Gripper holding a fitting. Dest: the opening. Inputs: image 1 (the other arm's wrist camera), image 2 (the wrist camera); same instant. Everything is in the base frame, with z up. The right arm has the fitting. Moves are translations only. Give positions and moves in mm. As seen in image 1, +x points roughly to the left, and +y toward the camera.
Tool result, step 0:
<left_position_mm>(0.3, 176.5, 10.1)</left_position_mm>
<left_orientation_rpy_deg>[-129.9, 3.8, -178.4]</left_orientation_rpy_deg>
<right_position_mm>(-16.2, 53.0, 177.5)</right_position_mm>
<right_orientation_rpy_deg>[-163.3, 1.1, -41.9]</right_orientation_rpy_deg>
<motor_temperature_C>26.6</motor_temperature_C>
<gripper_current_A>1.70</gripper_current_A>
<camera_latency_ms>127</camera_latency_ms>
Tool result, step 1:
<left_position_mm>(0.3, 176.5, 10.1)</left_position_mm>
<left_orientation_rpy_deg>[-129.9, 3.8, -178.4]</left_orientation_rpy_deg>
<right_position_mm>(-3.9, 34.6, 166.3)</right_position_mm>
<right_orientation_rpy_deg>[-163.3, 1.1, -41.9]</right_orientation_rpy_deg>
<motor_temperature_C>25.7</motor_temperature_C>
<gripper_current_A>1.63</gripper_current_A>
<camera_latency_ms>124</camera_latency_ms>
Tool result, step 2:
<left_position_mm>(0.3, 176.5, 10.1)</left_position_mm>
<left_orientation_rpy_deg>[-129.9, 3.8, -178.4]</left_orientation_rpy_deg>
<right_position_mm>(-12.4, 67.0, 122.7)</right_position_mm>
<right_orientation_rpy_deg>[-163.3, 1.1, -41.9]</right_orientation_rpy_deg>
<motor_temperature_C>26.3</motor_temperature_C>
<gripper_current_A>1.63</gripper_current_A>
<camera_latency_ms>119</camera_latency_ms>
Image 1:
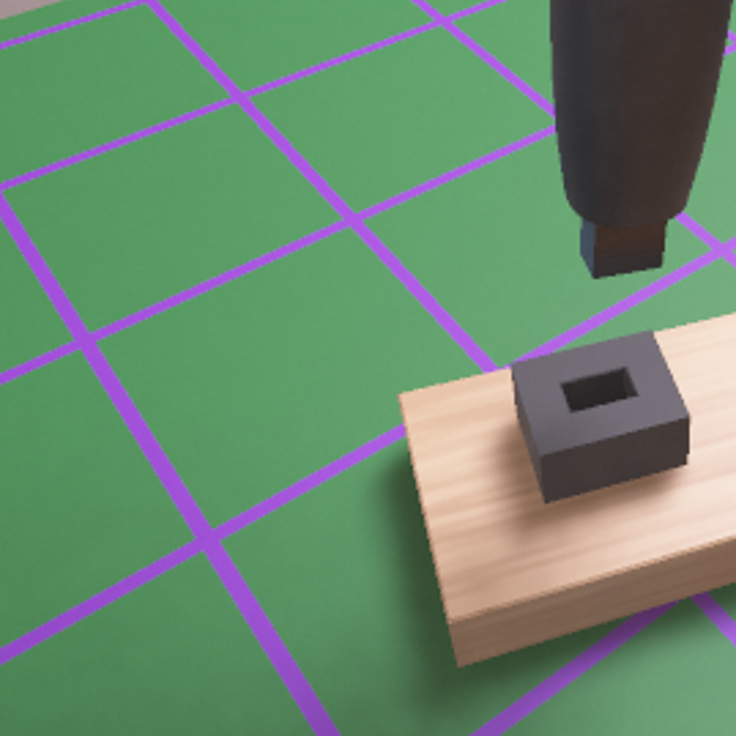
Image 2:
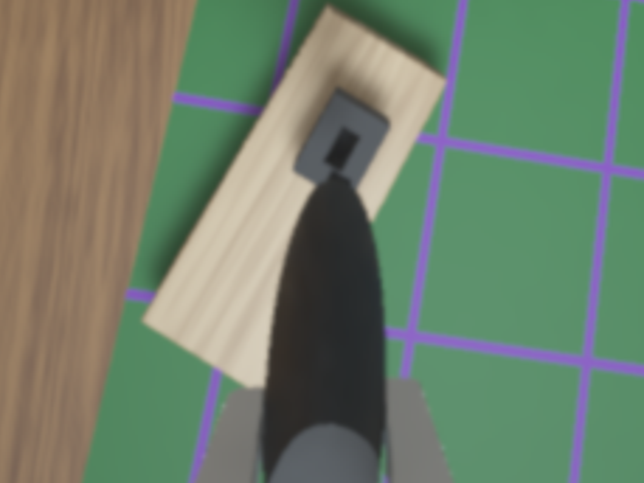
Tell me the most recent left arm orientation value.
[-129.9, 3.8, -178.4]

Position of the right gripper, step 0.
(-16.2, 53.0, 177.5)

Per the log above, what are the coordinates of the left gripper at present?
(0.3, 176.5, 10.1)

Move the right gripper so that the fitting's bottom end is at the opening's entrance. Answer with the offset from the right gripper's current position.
(3.8, 1.0, -26.7)
